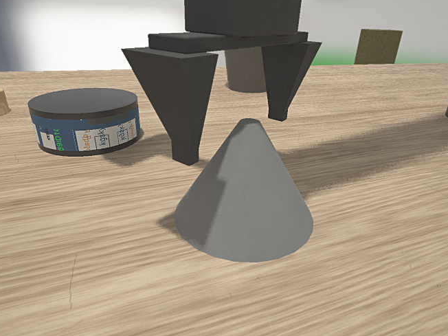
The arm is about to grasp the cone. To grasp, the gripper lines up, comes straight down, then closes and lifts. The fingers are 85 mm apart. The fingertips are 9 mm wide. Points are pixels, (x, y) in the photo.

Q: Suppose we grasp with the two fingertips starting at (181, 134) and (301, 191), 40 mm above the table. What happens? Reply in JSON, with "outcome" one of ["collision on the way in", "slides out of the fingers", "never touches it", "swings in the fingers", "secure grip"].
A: {"outcome": "slides out of the fingers"}
